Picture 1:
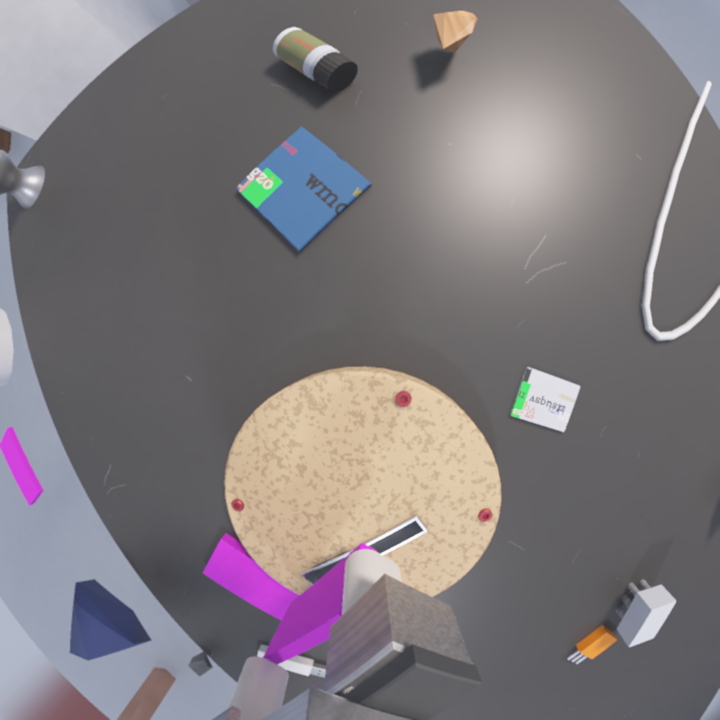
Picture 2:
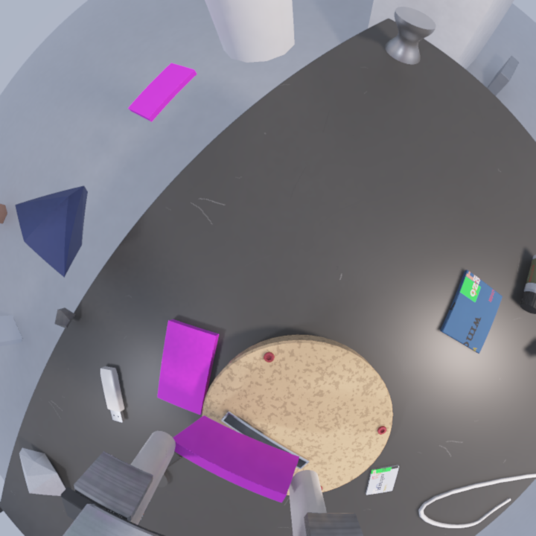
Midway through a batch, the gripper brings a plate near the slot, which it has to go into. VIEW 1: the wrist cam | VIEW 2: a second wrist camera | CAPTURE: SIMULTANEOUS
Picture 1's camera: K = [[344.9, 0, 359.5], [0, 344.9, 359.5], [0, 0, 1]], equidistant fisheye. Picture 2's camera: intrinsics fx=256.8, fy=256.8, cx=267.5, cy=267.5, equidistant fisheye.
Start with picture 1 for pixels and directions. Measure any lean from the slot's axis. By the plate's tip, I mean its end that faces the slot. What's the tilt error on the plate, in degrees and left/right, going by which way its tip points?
5° right
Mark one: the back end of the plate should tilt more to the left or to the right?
right
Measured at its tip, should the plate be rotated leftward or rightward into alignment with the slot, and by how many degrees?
Leftward, 5°
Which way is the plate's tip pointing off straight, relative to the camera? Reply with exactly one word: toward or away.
toward
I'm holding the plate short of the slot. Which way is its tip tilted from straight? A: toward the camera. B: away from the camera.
A
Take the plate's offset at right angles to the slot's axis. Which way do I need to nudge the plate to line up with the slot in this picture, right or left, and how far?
Right, 12 mm
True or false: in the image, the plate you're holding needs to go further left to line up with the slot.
False
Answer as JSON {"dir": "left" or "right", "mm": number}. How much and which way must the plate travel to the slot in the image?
{"dir": "right", "mm": 12}
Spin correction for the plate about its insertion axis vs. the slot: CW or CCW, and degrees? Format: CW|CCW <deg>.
CW 19
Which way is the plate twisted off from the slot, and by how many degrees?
Counterclockwise, 19°
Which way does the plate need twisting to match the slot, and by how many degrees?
Clockwise, 19°
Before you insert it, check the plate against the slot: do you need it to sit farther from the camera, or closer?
Closer
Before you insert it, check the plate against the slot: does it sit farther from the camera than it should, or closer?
Farther
